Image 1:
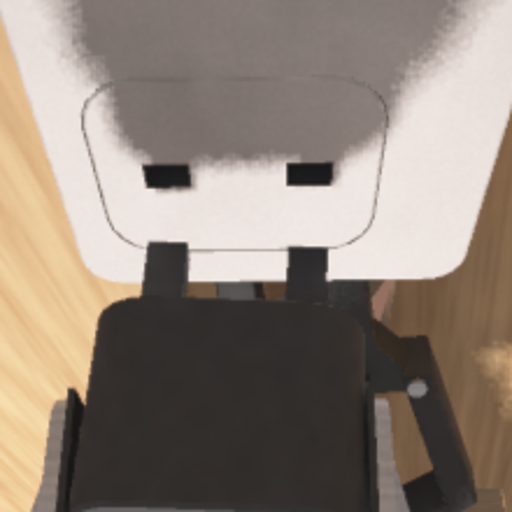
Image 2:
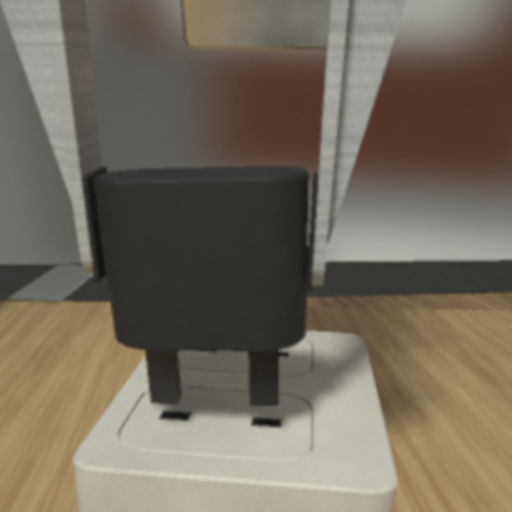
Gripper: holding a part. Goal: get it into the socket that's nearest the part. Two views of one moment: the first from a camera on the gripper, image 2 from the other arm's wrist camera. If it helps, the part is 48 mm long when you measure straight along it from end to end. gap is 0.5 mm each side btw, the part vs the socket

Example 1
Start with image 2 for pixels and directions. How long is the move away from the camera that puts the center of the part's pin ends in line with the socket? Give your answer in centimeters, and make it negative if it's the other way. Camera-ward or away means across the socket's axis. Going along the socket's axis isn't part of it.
0.77

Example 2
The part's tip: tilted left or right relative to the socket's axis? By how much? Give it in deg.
4 degrees right

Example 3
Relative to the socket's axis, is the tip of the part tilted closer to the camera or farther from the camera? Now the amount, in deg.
1 degree farther

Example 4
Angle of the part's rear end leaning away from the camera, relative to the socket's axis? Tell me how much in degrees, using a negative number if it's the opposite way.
-1

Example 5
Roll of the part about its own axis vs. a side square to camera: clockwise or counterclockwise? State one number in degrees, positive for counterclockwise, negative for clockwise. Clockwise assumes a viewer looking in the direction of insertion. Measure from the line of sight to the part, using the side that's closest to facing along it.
-10

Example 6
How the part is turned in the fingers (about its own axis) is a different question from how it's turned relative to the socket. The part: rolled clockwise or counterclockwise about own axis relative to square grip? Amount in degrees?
0 degrees
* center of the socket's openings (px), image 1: (238,175)
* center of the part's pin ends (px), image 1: (238,249)
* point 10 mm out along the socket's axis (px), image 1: (237,225)
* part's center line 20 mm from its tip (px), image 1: (230,358)
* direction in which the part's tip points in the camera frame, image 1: [0.04, -0.92, 0.40]
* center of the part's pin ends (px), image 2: (215,402)
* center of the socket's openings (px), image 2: (220,419)
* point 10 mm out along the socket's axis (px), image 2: (221,380)
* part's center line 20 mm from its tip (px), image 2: (210,315)
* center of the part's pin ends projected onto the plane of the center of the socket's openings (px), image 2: (214,434)
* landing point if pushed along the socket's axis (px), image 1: (238,211)
